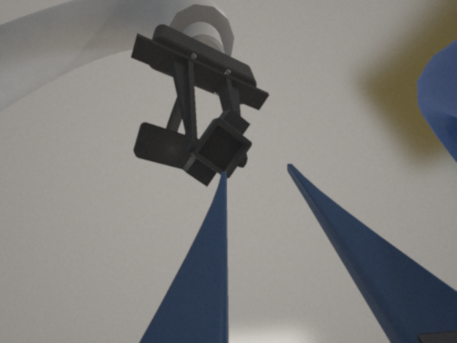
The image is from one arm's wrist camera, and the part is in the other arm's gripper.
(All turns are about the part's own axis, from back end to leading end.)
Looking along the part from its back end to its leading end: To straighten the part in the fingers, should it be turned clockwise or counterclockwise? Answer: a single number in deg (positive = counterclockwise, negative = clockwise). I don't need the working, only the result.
-19
